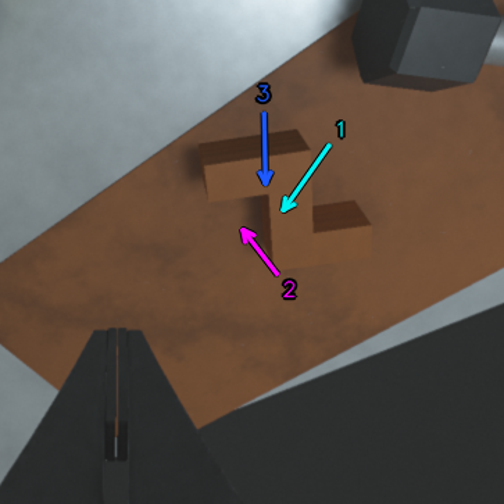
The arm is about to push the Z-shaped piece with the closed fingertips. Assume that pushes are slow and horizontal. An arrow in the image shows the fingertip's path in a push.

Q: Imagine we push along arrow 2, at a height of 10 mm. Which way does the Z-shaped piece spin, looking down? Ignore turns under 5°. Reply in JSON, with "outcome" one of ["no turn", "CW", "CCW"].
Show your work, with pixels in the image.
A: The push goes from (277, 274) to (242, 229).
In the image, it goes mostly up.
The center of mass is at (285, 201).
The push's line passes left of the center of mass.
Pushing up, left of the center of mass, turns it clockwise.
Answer: {"outcome": "CW"}
